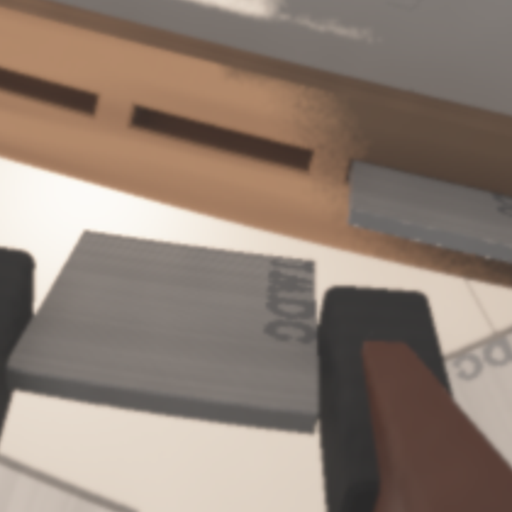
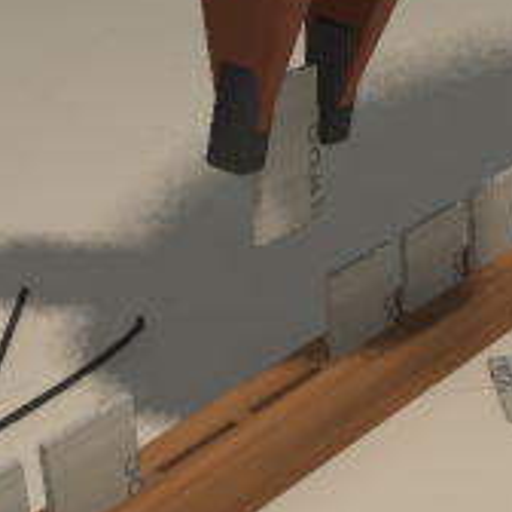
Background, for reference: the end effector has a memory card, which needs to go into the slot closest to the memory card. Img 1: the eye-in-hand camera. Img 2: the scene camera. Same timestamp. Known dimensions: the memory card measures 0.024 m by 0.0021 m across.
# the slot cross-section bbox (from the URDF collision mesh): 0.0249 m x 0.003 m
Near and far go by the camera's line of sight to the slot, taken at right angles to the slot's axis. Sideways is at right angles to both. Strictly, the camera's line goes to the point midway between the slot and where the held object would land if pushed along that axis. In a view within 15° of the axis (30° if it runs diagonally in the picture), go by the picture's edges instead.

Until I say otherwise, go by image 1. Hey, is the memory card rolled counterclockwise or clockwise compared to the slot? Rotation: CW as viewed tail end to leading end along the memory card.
counterclockwise
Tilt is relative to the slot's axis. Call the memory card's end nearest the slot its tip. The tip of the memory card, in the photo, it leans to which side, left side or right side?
left
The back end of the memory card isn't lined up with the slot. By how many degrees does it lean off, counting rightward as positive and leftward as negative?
+3.2°
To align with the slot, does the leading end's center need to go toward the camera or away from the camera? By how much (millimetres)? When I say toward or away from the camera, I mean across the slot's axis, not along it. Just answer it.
toward, 2 mm
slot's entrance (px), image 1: (221, 138)
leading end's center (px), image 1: (197, 254)
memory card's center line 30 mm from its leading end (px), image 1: (161, 392)
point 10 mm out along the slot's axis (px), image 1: (210, 158)
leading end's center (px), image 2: (289, 228)
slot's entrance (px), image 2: (284, 388)
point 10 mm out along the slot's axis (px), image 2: (281, 346)
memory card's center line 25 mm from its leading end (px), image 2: (283, 109)
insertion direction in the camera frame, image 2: [0.03, 0.90, 0.43]
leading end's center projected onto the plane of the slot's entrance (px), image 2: (302, 385)
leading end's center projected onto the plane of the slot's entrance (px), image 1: (237, 162)
